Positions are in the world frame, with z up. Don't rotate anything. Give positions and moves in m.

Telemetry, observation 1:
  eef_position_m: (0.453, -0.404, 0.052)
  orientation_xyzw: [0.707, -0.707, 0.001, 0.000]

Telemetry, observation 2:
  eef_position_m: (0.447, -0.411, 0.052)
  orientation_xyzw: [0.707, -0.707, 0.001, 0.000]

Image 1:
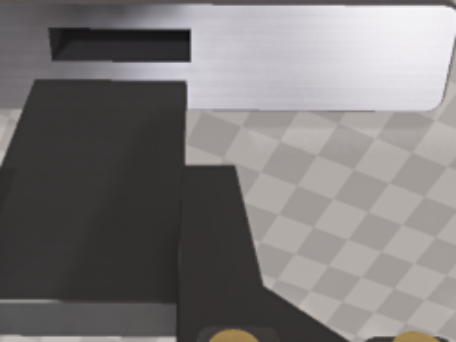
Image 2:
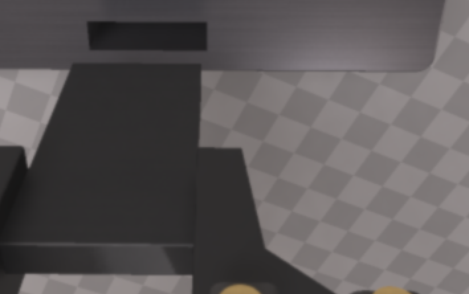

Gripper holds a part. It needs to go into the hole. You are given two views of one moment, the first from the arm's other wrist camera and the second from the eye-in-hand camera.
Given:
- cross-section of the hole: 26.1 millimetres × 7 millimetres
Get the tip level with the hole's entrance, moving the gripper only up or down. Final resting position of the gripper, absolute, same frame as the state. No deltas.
(0.447, -0.411, 0.035)
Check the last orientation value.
[0.707, -0.707, 0.001, 0.000]
